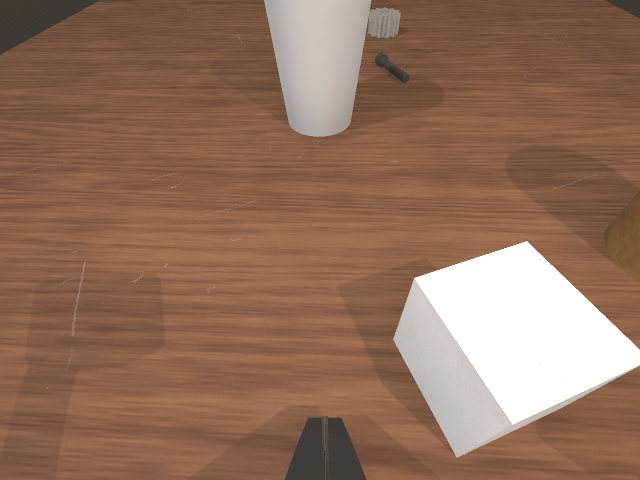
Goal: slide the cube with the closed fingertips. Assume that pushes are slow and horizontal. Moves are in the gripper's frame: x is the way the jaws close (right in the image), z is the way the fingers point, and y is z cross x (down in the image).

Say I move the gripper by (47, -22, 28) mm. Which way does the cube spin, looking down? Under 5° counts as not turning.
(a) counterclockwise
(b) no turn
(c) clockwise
c

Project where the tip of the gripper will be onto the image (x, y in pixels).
(433, 330)

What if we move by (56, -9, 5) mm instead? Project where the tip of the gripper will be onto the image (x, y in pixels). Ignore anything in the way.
(477, 391)

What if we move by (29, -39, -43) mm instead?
(467, 412)
